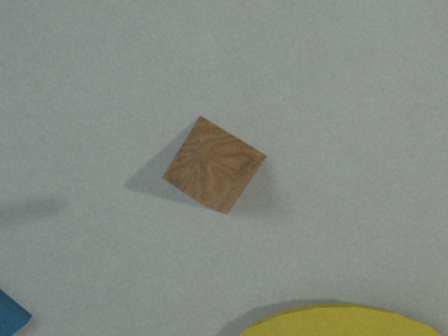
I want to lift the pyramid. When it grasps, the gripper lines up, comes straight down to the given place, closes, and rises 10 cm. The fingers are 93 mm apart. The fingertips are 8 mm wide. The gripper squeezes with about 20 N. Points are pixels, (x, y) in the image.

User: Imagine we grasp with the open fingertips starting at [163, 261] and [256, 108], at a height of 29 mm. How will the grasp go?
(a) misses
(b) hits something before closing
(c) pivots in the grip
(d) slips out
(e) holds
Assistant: e
